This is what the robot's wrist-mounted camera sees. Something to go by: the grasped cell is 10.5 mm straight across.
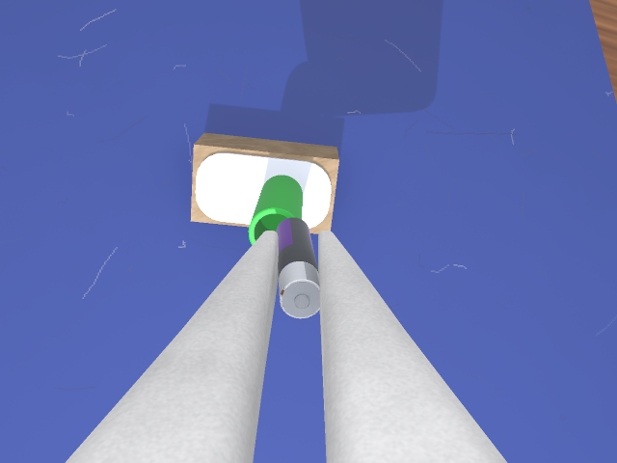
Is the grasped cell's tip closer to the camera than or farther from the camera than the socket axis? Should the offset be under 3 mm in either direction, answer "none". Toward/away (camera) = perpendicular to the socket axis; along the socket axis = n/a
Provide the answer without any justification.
none
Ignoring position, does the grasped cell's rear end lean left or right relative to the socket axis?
right
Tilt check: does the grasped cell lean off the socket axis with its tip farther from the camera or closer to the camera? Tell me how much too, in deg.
closer, 2 degrees
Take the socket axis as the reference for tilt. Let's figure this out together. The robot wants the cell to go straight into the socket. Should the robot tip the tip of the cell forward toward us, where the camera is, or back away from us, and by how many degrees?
Back away from us, 2 degrees.
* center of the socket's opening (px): (274, 233)
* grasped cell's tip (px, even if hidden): (292, 232)
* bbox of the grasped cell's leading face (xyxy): [276, 217, 308, 247]
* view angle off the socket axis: 19 degrees
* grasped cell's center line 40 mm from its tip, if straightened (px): (288, 285)
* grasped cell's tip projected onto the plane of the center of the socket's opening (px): (292, 231)
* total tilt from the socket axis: 5 degrees
